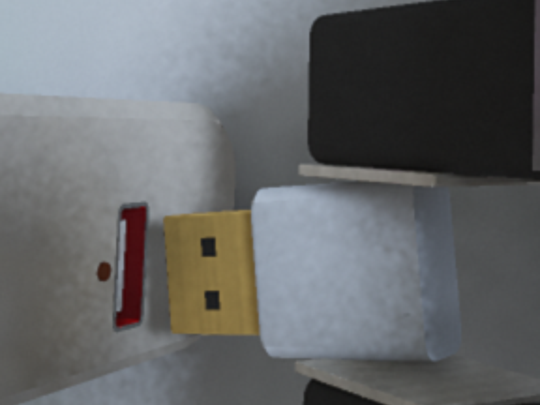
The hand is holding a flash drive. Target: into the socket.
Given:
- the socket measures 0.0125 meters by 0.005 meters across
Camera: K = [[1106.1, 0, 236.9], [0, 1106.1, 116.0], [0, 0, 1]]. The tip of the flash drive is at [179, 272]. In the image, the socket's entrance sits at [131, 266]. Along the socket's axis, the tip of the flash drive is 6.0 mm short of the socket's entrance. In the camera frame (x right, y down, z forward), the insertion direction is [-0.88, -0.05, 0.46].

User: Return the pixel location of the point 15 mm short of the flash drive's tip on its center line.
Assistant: [302, 269]
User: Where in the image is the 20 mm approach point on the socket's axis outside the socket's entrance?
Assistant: [302, 289]
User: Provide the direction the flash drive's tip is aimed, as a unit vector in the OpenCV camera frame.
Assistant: [-0.82, 0.10, 0.57]
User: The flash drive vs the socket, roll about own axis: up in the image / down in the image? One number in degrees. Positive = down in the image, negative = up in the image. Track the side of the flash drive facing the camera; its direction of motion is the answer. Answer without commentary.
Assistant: 0
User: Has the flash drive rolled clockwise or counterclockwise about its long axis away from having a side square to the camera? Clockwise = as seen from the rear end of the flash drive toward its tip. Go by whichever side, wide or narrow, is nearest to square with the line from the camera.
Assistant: Counterclockwise
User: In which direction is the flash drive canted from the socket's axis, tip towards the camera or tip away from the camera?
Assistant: Away
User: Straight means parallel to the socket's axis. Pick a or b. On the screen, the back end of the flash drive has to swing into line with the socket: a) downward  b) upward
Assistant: a
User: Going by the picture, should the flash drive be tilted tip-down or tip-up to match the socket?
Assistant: tip-up
